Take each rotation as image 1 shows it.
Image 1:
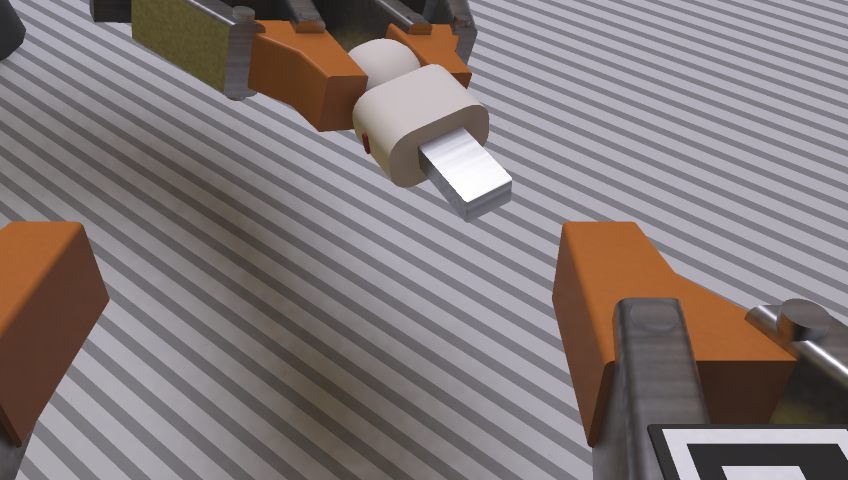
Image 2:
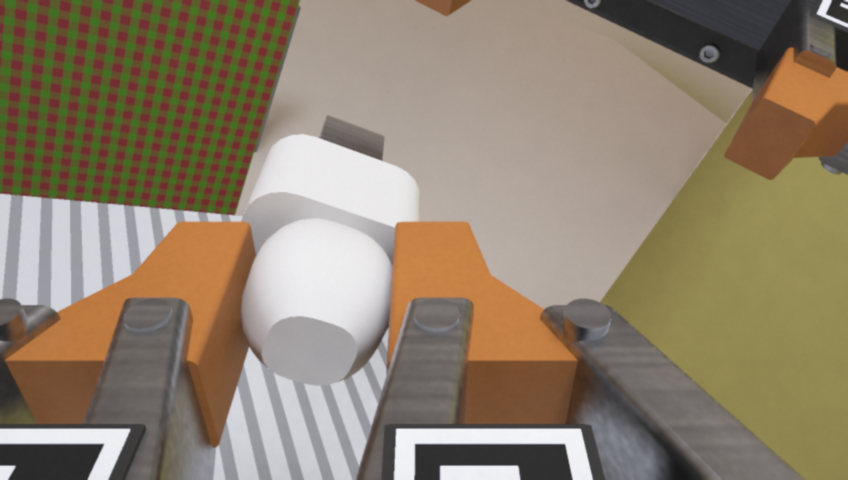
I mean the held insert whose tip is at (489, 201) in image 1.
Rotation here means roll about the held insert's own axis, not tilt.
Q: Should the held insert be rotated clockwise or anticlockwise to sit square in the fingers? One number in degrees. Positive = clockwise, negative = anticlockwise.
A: 23
